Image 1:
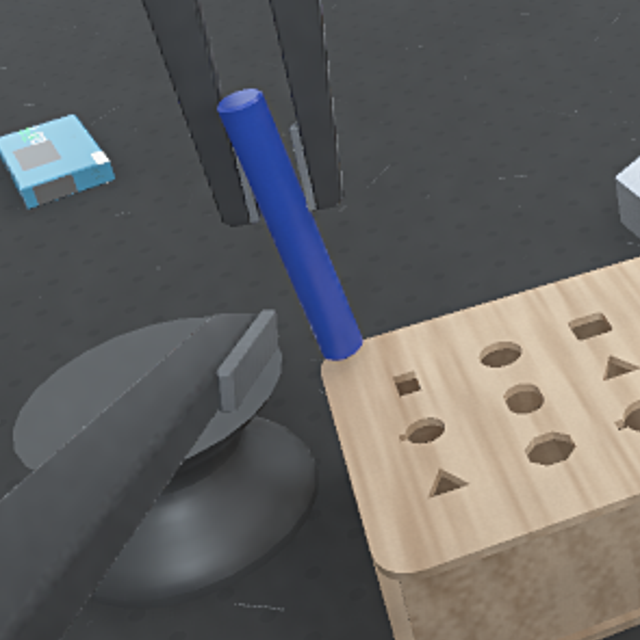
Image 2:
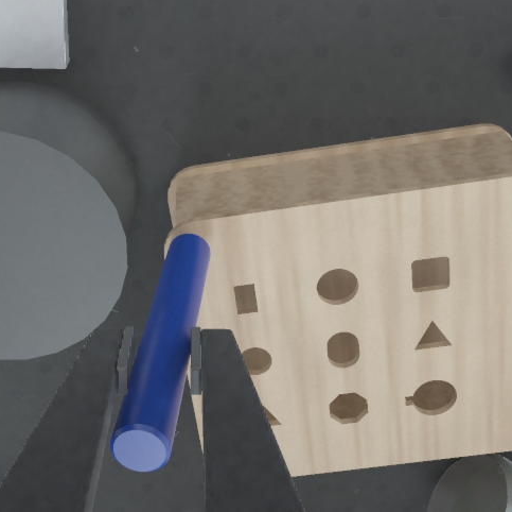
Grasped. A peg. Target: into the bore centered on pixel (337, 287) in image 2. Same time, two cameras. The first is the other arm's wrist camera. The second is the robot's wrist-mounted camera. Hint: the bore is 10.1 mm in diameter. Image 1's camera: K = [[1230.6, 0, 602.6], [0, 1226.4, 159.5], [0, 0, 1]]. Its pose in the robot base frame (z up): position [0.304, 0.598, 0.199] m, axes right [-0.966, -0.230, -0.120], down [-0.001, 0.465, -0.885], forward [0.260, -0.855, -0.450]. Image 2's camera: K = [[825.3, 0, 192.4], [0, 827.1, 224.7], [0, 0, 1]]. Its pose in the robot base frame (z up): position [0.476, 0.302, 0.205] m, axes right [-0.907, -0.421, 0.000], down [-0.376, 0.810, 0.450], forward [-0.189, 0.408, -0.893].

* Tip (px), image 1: (343, 349)
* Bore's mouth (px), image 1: (500, 354)
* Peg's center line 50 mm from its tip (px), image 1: (268, 168)
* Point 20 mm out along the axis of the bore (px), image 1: (486, 282)
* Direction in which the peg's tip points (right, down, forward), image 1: [0.23, 0.86, 0.46]
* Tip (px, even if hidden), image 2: (189, 251)
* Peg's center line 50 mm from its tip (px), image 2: (156, 383)
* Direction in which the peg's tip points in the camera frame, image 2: [0.12, -0.44, 0.89]
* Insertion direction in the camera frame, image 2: [0.00, -0.45, 0.89]
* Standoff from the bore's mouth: 2.9 mm
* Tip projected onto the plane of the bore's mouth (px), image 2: (189, 245)
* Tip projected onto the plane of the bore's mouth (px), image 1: (346, 359)
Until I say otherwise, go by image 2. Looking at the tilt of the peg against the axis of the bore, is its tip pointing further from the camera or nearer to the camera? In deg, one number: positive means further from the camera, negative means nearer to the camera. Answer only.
1
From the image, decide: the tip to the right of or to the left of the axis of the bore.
Left
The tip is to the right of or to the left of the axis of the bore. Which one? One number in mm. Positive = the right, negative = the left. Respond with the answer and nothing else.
-33.1
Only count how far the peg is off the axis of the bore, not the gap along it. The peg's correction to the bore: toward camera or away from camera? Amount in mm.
Away from camera, 17.4 mm.
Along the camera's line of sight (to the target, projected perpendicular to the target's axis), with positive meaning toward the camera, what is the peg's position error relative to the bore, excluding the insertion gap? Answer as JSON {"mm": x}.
{"mm": 17.4}
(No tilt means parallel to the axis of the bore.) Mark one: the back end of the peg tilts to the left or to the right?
left
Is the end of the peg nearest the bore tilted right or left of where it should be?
right
